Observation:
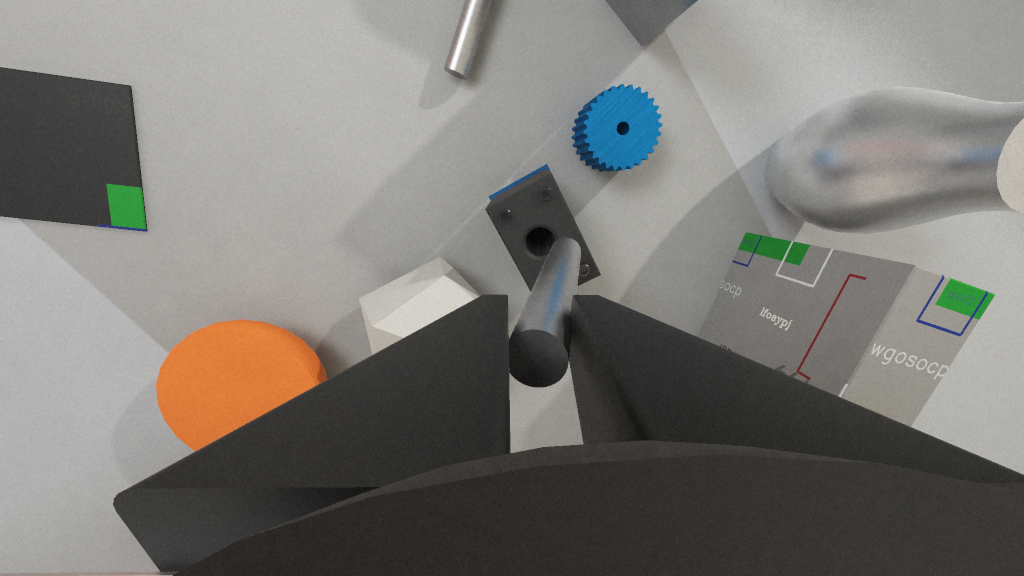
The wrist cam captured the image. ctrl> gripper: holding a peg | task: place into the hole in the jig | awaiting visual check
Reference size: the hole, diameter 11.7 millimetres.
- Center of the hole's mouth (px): (540, 242)
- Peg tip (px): (565, 252)
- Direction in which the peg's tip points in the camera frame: [0.19, -0.31, 0.93]

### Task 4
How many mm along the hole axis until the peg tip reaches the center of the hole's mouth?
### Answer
Can't tell exactly when looking along the axis: about 11 to 27 mm. A look from the side would settle it.
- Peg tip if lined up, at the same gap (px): (542, 252)
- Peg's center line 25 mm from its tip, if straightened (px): (574, 272)
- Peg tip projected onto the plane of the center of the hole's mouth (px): (561, 243)

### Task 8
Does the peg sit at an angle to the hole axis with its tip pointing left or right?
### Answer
Right

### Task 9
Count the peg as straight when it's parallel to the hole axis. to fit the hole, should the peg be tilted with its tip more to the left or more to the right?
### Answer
left

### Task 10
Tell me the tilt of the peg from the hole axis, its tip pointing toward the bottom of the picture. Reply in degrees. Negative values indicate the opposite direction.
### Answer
0

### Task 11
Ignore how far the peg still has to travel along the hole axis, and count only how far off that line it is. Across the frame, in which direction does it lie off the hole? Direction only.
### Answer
right

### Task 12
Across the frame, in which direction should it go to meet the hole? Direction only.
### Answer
left
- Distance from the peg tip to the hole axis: 8.1 mm
